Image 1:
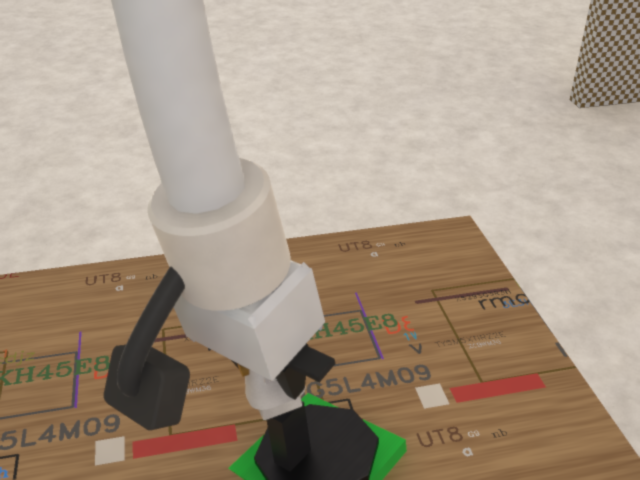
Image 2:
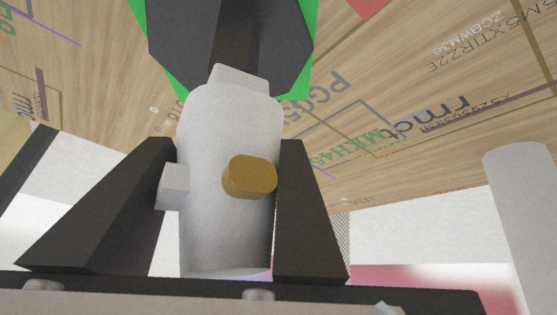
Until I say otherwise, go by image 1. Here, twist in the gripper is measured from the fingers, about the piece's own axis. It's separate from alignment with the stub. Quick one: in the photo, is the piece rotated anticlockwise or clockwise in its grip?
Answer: It's rotated clockwise in its grip.

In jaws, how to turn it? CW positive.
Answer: -30°

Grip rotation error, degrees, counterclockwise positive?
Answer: -30°

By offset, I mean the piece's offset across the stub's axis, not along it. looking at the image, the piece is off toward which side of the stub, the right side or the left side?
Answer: the left side

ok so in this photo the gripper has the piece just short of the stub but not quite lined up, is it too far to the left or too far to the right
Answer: too far to the left

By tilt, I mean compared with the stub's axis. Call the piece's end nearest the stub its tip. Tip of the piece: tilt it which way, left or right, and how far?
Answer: 3° to the left

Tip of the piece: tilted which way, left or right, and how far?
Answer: 3° to the right

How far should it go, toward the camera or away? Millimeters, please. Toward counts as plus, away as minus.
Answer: -3.6 mm

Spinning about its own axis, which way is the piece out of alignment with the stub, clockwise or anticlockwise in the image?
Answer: It's out clockwise.

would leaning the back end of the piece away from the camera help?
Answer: no

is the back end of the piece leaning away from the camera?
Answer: yes
